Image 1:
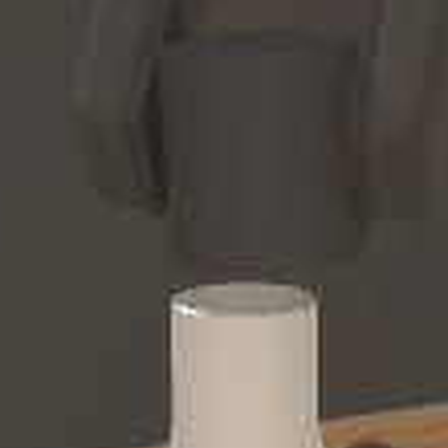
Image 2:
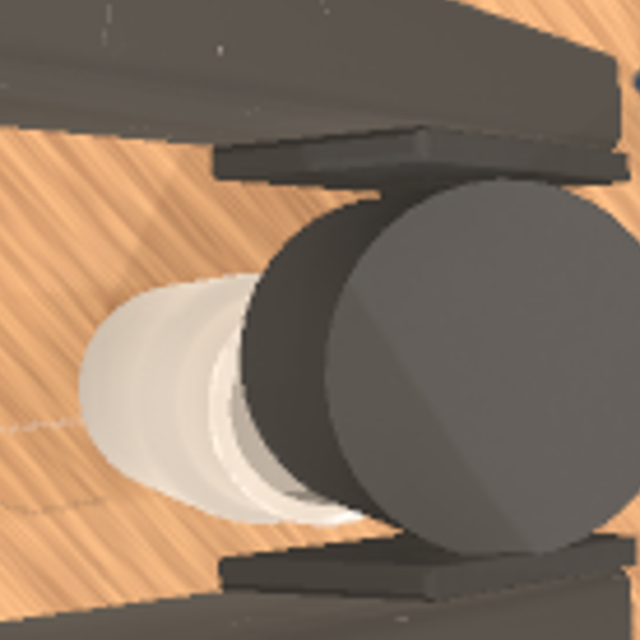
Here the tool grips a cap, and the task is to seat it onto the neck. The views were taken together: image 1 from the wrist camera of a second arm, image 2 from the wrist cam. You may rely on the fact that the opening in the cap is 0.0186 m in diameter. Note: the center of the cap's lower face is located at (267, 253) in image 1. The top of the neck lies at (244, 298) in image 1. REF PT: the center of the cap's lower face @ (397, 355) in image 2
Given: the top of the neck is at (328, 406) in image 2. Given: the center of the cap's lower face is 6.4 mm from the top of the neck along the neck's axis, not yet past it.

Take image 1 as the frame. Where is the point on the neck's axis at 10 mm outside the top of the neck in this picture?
(242, 216)
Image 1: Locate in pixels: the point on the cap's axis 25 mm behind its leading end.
(257, 43)
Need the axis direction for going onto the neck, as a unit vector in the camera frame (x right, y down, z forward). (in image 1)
[0.04, 0.94, 0.33]
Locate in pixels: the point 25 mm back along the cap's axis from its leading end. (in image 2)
(510, 369)
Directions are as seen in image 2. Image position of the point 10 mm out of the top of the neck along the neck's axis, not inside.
(361, 410)
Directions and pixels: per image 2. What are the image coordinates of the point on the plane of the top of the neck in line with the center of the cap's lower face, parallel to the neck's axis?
(375, 354)
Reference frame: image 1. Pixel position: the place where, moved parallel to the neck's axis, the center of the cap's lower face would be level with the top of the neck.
(267, 305)
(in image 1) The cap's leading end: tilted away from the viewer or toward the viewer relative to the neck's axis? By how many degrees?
0°
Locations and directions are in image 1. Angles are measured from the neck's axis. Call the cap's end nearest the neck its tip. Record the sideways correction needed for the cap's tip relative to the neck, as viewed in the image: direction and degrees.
Left, 2°
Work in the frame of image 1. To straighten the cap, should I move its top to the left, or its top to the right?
Top to the right
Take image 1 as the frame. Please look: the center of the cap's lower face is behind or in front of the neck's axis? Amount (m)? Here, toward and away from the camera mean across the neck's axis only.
in front, 0.0043 m
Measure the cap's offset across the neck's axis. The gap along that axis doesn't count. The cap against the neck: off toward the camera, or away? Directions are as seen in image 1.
toward the camera
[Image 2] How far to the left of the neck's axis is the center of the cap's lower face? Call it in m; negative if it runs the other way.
-0.0035
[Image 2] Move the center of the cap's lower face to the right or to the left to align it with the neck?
left
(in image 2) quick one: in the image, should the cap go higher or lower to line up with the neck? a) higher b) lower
b
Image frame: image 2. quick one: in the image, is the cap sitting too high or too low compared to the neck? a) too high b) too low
a
